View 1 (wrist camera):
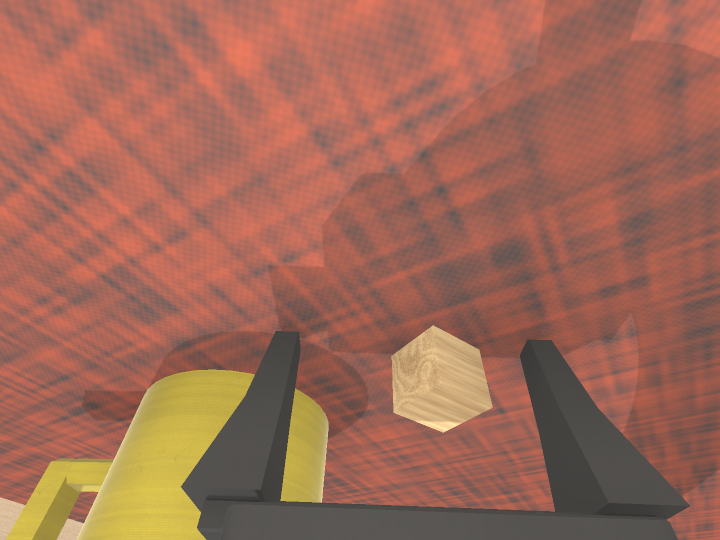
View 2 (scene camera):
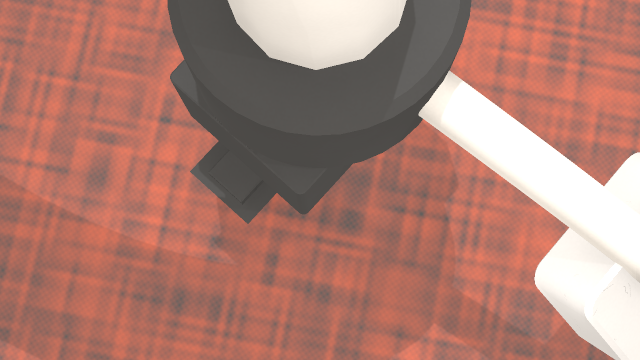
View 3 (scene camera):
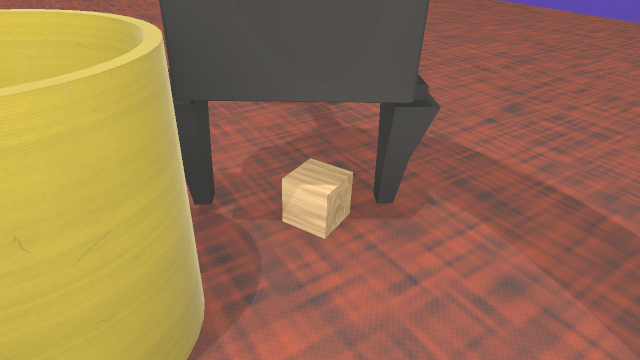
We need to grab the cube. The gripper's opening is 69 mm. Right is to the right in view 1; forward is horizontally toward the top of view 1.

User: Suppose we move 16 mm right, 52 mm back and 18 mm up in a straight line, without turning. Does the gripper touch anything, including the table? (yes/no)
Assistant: yes
